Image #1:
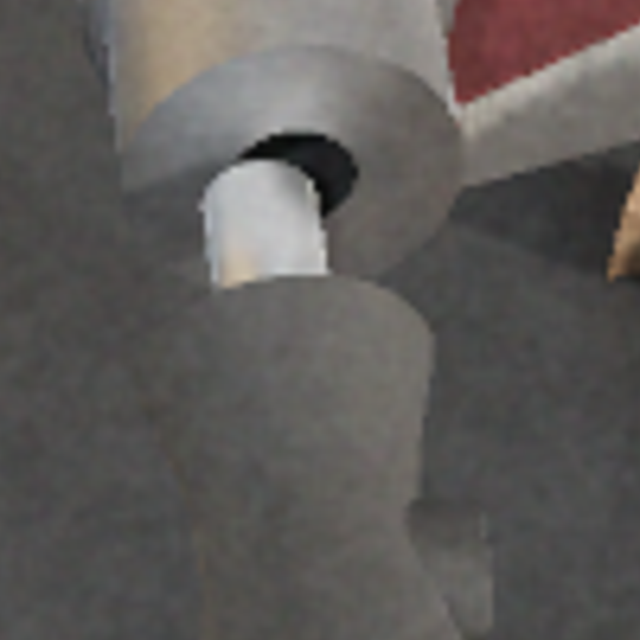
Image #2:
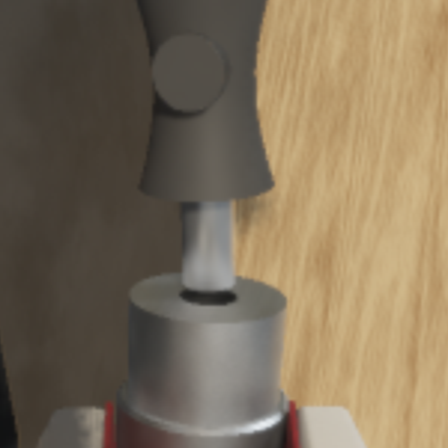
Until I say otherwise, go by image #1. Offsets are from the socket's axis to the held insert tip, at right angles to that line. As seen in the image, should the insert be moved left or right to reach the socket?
Right
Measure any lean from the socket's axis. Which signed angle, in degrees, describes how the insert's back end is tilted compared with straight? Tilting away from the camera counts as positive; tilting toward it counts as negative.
+4.2°
